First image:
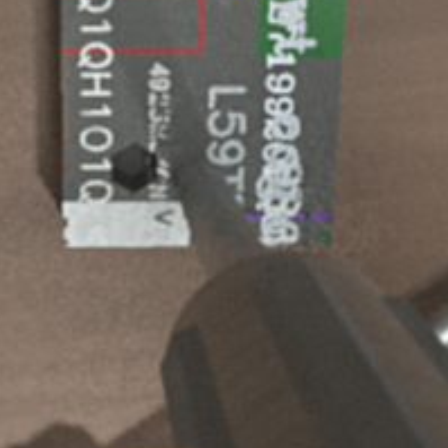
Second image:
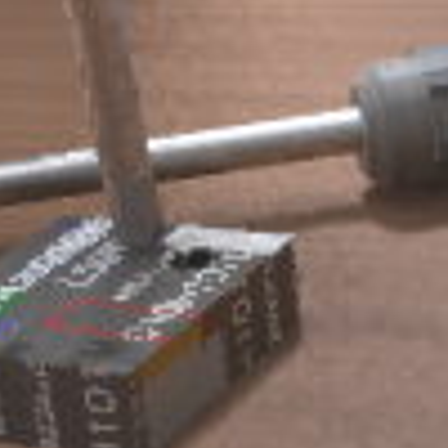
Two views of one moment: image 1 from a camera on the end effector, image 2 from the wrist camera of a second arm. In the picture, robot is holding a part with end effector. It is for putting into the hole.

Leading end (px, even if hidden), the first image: (199, 184)
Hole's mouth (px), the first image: (134, 168)
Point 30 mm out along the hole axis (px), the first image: (143, 239)
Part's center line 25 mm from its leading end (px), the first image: (218, 225)
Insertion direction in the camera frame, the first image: [0.01, -0.35, 0.94]
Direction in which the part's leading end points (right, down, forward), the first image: [0.00, -0.26, 0.97]
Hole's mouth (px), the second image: (192, 260)
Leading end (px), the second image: (141, 240)
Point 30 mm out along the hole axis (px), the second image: (165, 43)
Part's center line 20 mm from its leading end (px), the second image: (113, 105)
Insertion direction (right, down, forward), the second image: [0.09, 0.88, 0.46]
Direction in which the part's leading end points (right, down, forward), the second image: [0.14, 0.84, 0.53]
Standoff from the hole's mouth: 1.3 mm
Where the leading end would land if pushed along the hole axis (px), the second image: (142, 249)
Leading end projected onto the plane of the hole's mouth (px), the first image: (198, 181)
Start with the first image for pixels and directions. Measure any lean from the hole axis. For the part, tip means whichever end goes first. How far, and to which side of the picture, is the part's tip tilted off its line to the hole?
2° to the left
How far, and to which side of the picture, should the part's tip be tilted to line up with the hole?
2° to the right
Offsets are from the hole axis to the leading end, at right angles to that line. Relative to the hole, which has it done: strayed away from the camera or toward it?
away
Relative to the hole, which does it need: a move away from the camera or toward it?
toward
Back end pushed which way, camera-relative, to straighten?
Away from the camera.
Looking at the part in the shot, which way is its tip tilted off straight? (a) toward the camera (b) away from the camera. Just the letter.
b
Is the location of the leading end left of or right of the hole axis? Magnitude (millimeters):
8.3 mm right
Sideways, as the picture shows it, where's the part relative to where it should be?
Too far right
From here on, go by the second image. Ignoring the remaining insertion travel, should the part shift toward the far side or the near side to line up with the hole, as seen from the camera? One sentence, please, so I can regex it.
It should shift toward the near side.
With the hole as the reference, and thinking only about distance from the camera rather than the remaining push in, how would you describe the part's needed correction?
Closer to the camera
